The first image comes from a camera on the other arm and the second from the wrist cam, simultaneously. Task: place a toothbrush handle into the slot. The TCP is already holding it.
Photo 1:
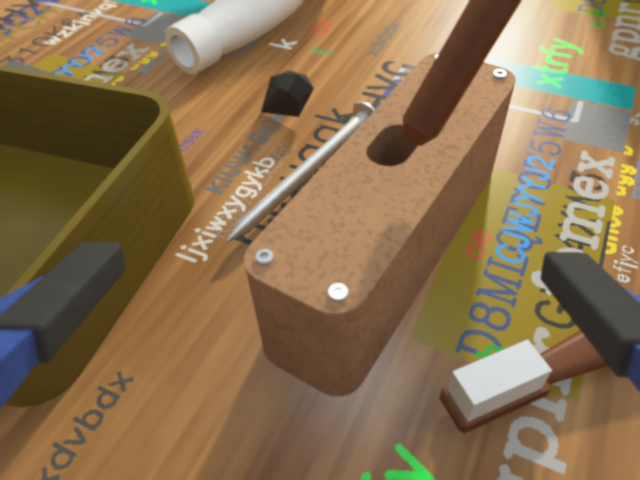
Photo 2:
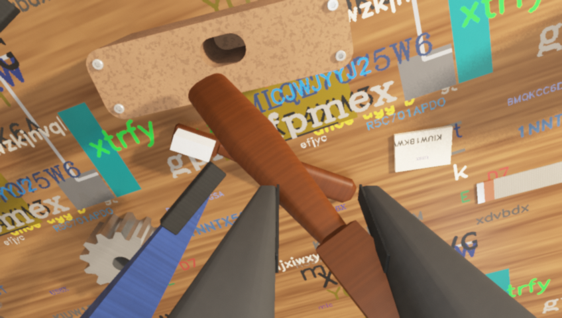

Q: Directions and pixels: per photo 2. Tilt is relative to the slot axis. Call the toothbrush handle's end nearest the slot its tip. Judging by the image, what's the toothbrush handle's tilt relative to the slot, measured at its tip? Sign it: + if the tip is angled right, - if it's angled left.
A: -29.0°
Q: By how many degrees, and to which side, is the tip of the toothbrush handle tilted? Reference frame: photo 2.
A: 29.0° to the left
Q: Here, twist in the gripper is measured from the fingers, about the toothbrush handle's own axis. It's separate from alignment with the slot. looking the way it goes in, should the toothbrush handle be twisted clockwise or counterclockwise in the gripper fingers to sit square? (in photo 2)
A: clockwise
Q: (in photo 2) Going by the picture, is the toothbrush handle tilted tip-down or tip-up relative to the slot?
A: tip-up
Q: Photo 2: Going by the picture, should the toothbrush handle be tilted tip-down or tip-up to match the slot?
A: tip-down
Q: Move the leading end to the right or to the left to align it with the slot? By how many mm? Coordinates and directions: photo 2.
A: 6.2 mm right
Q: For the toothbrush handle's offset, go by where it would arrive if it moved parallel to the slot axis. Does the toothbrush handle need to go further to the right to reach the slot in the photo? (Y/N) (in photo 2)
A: Y
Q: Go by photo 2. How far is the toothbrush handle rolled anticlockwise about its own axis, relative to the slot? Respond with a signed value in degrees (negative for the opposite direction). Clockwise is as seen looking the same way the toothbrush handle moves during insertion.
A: 9.5
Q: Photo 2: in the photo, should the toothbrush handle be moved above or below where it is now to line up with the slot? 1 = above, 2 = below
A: 1
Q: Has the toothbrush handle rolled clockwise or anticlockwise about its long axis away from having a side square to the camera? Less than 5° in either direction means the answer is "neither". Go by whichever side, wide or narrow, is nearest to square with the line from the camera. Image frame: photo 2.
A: clockwise
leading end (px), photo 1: x=414, y=137
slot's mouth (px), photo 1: x=394, y=144
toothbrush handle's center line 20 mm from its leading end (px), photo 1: x=459, y=60
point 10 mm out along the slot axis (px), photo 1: x=396, y=113
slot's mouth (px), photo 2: x=223, y=50
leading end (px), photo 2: x=204, y=85
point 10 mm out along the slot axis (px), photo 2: x=219, y=56
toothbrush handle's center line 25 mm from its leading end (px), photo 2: x=230, y=115
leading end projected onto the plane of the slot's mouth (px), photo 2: x=209, y=77
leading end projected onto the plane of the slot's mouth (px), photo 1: x=410, y=174
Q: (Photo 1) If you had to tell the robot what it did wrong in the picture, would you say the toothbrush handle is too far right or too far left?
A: I'd say it's too far right.
